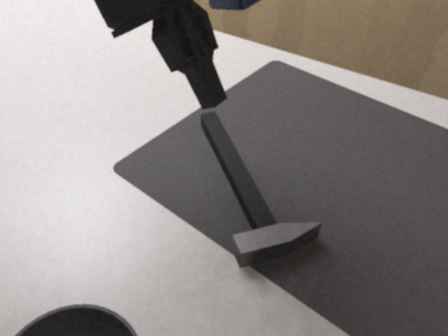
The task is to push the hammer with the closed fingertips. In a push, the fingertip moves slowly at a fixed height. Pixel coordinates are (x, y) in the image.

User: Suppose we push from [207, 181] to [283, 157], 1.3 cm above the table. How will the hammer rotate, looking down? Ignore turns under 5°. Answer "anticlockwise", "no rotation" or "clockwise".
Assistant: clockwise

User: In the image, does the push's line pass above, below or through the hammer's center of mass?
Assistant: Above it

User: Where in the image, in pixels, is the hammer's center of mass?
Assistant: [265, 231]

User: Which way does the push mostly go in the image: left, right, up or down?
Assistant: right
